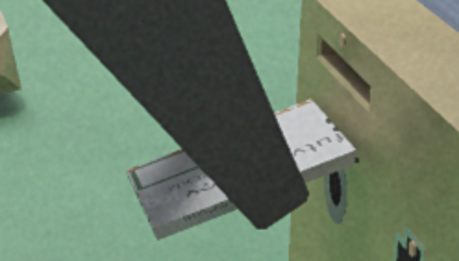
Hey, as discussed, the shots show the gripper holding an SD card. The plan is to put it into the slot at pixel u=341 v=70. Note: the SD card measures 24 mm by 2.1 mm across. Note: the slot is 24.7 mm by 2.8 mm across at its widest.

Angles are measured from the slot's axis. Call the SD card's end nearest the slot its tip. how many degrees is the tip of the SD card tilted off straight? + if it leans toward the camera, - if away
+7.9°
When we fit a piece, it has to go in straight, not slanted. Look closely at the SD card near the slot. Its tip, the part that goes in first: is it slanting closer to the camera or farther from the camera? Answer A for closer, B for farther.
A
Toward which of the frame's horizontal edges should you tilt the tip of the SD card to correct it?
Toward the bottom edge
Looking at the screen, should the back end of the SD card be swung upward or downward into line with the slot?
upward
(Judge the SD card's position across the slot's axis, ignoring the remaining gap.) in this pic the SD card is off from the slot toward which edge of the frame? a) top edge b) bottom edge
b
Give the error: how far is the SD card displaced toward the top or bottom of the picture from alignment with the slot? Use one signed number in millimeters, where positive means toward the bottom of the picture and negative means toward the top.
+8.8 mm
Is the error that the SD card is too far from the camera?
Yes
